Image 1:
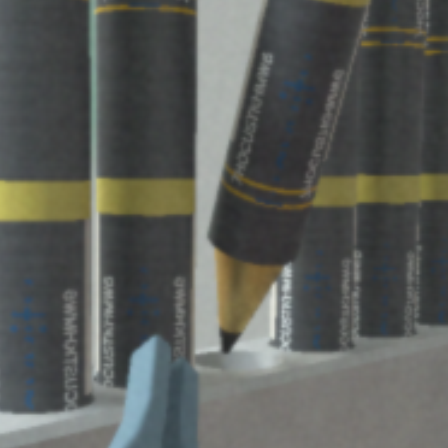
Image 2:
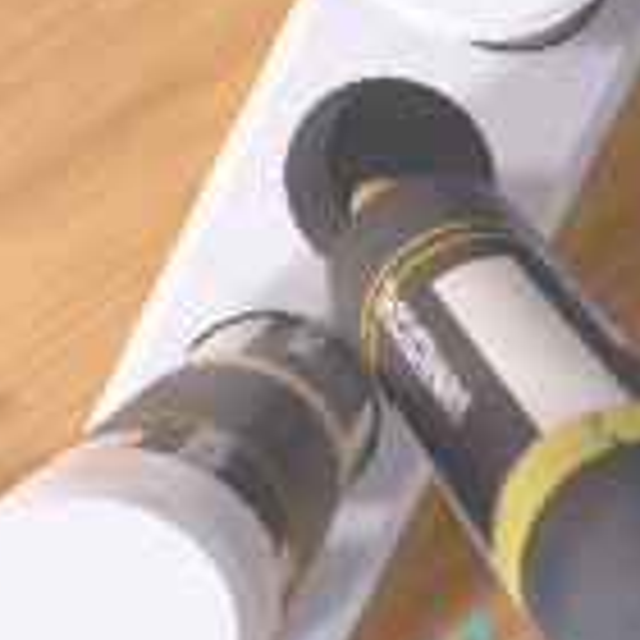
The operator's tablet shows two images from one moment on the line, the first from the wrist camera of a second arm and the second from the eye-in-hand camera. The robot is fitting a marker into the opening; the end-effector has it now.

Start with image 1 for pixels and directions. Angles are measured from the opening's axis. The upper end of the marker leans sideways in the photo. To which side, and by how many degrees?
Right, 12°

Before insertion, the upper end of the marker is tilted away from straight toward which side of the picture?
Right

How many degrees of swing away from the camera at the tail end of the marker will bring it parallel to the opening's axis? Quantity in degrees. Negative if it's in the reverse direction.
20

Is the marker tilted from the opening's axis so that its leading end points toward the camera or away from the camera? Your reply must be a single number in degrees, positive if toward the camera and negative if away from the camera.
-20

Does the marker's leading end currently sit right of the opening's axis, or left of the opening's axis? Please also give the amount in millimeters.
2 mm left

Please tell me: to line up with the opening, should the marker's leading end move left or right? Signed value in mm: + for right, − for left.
2
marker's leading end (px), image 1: (225, 351)
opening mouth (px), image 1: (235, 359)
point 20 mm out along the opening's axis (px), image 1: (237, 263)
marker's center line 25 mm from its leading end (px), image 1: (252, 245)
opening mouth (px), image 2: (391, 182)
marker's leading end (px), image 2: (365, 186)
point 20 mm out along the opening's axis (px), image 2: (375, 193)
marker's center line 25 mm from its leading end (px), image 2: (434, 276)
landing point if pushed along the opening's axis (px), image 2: (367, 185)
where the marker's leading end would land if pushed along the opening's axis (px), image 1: (225, 359)
